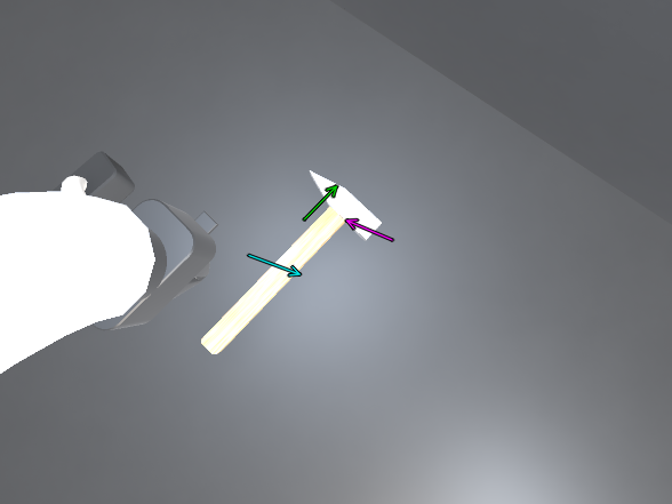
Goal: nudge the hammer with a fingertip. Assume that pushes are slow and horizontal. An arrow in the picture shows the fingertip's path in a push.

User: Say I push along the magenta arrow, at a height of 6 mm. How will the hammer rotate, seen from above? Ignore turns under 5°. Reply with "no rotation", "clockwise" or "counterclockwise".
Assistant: no rotation

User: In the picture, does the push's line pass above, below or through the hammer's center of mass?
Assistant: Through it

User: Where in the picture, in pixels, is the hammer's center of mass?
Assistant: [339, 216]

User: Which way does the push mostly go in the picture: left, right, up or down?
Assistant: left

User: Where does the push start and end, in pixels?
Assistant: From [392, 240] to [347, 220]
